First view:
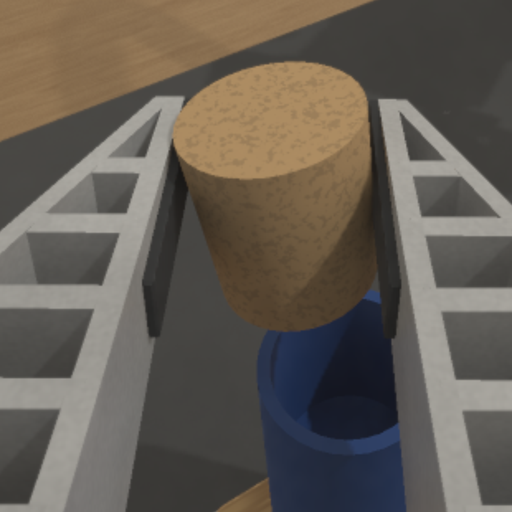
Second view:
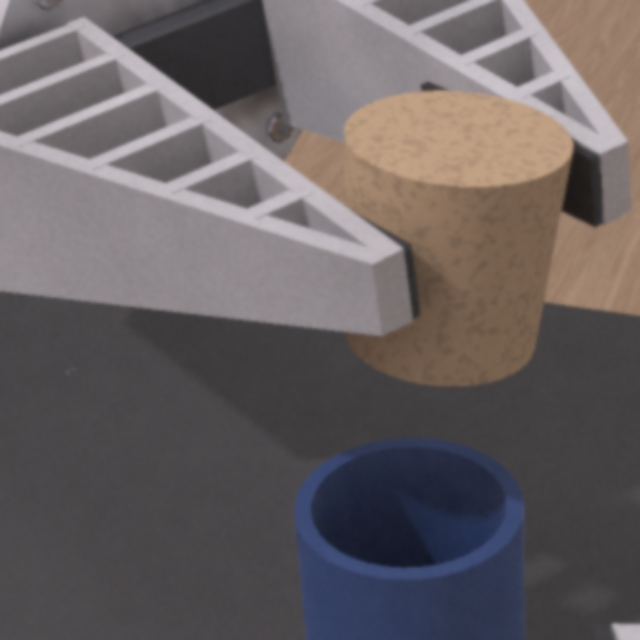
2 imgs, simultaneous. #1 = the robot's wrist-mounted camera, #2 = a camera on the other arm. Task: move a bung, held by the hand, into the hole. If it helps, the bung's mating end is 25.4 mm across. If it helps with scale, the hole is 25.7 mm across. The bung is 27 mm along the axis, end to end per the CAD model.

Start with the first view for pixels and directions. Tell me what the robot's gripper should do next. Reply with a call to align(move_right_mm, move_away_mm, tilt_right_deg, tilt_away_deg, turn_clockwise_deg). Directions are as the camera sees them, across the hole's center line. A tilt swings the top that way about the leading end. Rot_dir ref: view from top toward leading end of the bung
align(6.7, 0.4, 6, -3, 0)
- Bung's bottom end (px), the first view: [299, 264]
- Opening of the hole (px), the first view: [347, 361]
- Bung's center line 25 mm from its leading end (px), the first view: [272, 128]
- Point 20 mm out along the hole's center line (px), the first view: [344, 275]
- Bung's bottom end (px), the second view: [439, 334]
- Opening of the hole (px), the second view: [408, 504]
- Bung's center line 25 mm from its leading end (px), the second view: [456, 155]
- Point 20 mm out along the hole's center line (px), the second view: [401, 377]
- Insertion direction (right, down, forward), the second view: [0.10, 0.86, 0.51]
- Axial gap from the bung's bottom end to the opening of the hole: 23.3 mm
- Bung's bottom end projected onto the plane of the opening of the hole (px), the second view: [445, 482]
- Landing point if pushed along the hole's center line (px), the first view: [306, 366]
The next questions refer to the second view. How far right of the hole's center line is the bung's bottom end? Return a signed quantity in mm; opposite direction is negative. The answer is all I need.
5.0
